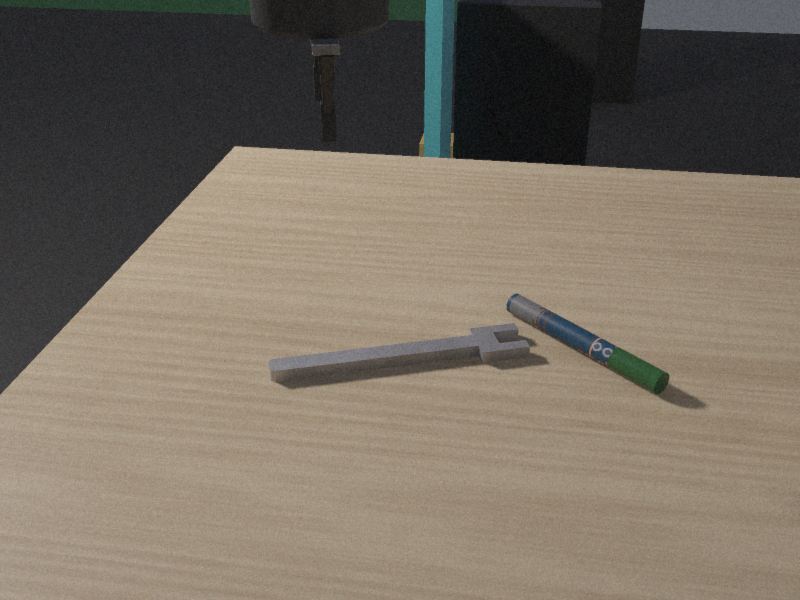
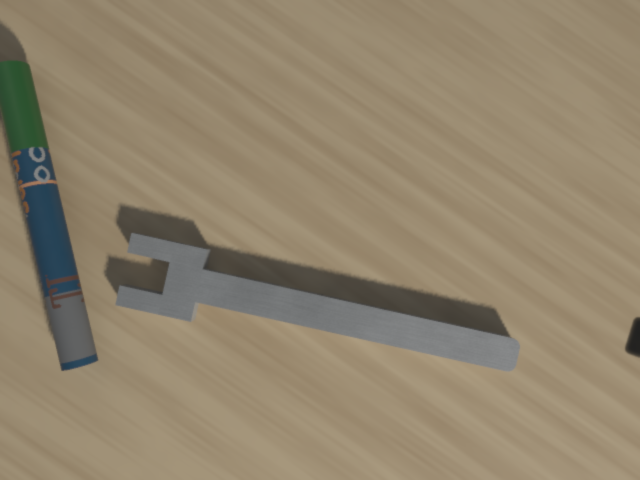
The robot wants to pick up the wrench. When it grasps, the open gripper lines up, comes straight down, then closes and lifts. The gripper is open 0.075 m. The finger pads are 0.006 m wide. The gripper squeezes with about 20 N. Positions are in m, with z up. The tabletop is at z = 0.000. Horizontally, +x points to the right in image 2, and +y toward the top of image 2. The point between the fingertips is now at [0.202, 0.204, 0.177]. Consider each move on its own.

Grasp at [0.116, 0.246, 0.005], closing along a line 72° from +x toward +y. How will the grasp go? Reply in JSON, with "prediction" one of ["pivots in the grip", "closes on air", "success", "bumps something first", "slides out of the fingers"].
{"prediction": "success"}

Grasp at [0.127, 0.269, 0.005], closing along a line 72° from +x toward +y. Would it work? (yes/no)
no

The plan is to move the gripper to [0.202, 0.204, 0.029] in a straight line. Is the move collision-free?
Yes.

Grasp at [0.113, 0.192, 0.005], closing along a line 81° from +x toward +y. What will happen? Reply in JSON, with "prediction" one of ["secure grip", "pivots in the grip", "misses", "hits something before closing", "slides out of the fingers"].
{"prediction": "hits something before closing"}

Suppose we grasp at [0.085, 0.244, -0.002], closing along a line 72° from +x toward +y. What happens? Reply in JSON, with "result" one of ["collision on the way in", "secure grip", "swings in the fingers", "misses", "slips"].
{"result": "collision on the way in"}
